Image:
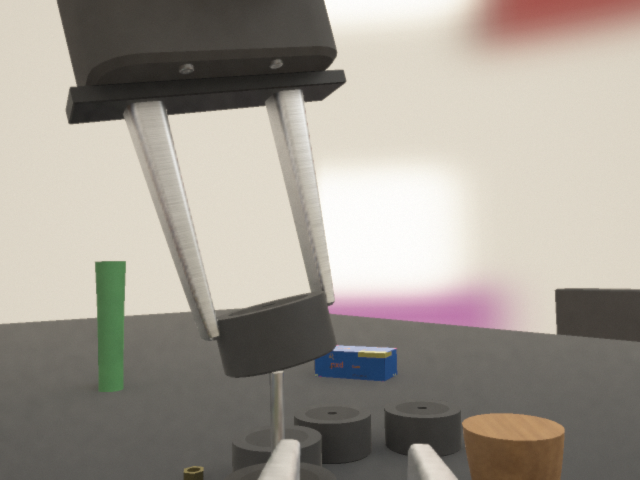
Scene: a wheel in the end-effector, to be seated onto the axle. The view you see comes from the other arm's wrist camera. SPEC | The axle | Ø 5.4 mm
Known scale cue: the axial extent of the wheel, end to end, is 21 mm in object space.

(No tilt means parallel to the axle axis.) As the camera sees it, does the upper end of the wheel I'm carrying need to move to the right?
Yes
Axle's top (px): (276, 372)
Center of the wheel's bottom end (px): (281, 359)
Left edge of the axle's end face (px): (269, 372)
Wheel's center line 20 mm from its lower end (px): (269, 308)
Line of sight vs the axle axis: 79.9°
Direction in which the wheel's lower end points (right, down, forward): [0.24, 0.97, -0.02]
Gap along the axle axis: 4.8 mm
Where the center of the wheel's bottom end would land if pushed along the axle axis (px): (282, 372)
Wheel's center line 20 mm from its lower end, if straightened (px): (280, 307)
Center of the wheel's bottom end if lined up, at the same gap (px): (276, 359)
